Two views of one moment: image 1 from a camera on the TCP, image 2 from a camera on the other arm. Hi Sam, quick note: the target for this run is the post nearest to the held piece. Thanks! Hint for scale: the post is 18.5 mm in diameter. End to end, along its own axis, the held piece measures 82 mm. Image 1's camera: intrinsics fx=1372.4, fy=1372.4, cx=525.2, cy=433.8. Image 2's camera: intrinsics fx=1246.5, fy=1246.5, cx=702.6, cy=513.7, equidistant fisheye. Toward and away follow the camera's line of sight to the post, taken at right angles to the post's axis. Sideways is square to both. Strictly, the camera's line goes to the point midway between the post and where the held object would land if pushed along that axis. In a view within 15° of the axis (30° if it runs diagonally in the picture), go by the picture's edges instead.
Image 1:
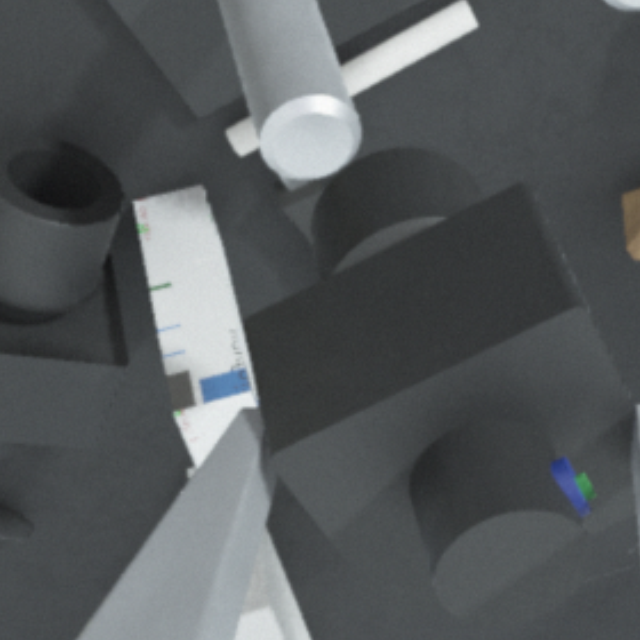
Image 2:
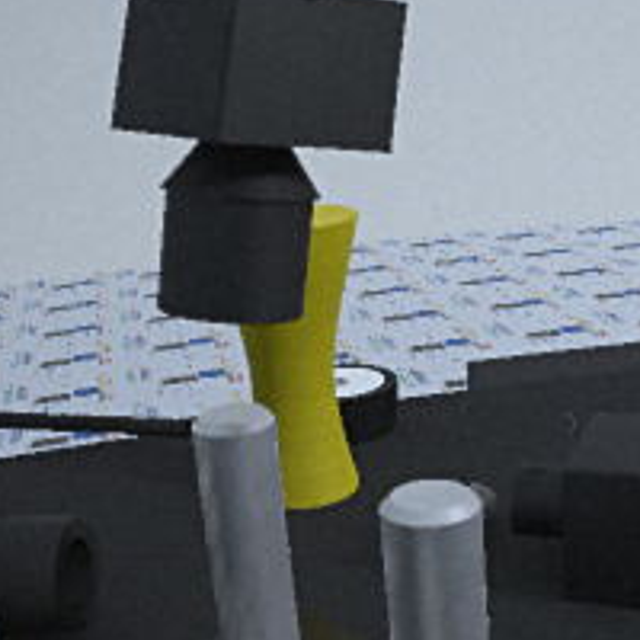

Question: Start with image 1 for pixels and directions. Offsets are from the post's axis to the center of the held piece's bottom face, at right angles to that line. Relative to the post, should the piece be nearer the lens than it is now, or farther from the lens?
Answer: Nearer
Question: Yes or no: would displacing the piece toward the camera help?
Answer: Yes
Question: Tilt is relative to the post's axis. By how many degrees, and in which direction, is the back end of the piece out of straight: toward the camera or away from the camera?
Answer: 9.9°, toward the camera
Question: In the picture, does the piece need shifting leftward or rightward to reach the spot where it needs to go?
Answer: It needs shifting leftward.
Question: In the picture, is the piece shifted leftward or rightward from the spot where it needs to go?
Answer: It's shifted rightward.
